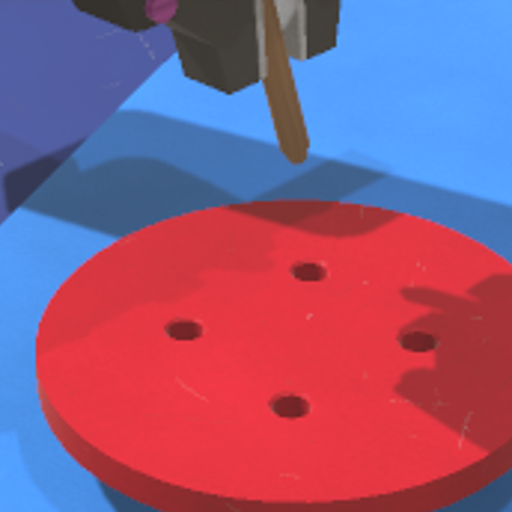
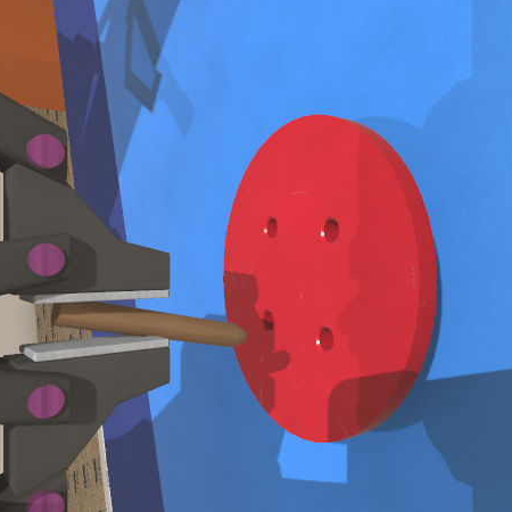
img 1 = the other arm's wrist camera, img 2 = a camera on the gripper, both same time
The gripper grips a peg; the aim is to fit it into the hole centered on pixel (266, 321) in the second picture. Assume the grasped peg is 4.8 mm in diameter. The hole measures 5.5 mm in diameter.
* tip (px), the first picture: (298, 159)
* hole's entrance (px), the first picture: (418, 339)
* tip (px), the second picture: (242, 336)
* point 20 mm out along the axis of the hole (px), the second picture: (196, 327)
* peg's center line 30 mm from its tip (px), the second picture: (89, 315)
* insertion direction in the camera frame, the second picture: [0.79, 0.00, 0.62]
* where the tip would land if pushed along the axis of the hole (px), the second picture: (324, 328)
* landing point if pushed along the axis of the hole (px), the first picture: (298, 276)
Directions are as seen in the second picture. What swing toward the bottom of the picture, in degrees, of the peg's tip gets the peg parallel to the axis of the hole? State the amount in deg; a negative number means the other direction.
-12
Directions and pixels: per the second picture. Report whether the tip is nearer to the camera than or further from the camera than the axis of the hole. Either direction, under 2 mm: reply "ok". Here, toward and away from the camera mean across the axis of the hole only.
nearer
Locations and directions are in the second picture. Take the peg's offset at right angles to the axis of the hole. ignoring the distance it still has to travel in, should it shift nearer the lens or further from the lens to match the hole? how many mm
further from the lens, 24.4 mm
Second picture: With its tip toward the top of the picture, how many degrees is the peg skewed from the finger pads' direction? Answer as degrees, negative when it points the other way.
-12
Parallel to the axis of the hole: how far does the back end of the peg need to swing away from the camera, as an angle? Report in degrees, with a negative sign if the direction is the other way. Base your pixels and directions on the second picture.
6
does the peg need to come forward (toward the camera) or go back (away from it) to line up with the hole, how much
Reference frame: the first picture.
forward, 16.5 mm
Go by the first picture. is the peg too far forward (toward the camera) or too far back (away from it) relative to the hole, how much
too far back, 16.5 mm
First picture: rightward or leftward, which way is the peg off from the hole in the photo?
leftward
